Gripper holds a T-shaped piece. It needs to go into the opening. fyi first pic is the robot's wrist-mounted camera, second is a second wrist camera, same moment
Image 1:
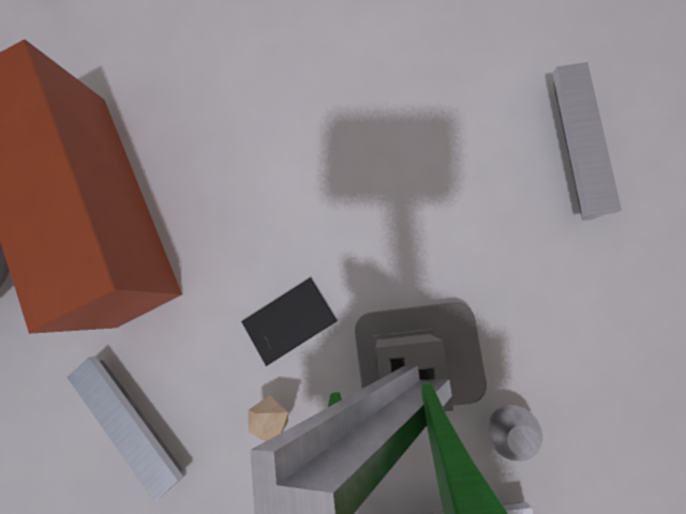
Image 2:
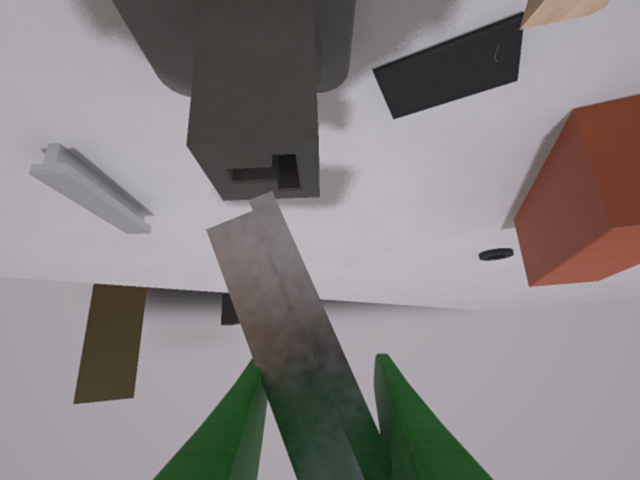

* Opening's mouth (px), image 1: (413, 378)
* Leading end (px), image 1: (428, 387)
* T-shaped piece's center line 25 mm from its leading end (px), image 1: (405, 407)
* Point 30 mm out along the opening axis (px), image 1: (422, 396)
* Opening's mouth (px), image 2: (263, 175)
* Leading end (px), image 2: (243, 219)
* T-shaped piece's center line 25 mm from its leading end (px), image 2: (287, 328)
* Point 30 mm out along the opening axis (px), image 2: (261, 306)
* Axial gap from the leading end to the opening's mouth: 1.15 cm
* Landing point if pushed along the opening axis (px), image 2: (245, 172)
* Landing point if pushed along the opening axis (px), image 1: (424, 381)
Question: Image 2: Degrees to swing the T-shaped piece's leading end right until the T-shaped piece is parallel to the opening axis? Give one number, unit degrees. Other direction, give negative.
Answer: 21.5
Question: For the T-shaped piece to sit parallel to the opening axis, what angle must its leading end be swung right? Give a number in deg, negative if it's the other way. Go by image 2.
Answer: 21.5
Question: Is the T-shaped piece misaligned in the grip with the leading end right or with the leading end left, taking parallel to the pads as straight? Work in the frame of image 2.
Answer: Left
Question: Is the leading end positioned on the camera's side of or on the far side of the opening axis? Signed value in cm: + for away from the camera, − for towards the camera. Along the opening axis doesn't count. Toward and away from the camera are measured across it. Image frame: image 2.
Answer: -0.07
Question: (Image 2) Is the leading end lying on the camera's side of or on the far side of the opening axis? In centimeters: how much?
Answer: 0.07 cm to the camera's side
